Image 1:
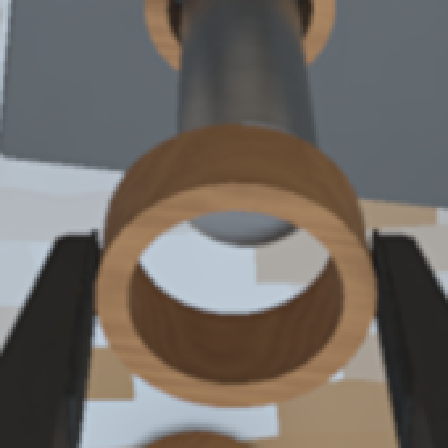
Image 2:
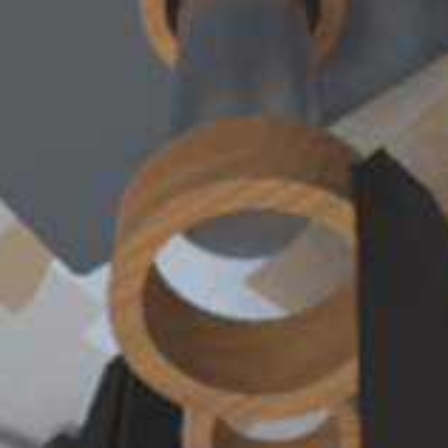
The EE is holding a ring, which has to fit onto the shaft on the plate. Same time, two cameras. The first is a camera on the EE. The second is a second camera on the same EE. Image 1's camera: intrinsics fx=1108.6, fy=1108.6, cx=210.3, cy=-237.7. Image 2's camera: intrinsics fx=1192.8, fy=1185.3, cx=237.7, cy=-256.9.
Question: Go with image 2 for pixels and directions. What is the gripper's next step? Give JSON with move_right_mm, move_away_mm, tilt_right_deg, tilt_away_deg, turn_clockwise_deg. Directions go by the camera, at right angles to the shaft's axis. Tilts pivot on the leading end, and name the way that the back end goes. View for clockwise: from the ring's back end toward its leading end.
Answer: {"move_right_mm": -1.5, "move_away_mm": 1.5, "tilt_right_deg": 0, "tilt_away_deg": 0, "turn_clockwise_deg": 0}
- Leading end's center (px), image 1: (234,232)
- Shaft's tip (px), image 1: (248,193)
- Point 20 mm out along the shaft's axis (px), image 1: (254,312)
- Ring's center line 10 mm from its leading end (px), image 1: (235,293)
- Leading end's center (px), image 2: (256,233)
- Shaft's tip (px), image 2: (243,202)
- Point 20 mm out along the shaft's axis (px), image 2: (244,329)
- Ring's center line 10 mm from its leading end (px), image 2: (258,297)
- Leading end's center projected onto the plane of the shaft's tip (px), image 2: (255,192)
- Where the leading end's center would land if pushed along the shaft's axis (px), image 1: (232,194)
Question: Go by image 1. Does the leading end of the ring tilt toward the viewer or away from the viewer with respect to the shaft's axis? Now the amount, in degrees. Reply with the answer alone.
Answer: 0.0°
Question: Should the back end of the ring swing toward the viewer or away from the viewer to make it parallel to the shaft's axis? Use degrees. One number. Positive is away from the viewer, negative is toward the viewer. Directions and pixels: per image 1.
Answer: 0.0
